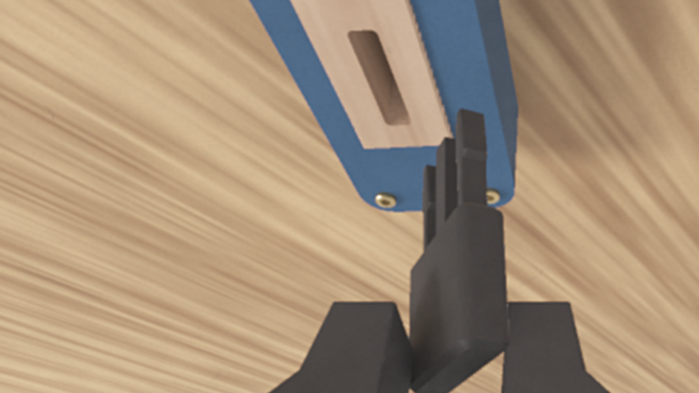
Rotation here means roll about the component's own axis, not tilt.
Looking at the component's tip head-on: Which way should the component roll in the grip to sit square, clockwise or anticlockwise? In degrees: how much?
29 degrees clockwise

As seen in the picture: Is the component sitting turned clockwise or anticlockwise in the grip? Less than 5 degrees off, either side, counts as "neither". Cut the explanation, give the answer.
Clockwise

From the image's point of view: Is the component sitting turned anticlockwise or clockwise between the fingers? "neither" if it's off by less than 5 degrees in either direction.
Clockwise

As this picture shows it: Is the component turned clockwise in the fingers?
Yes
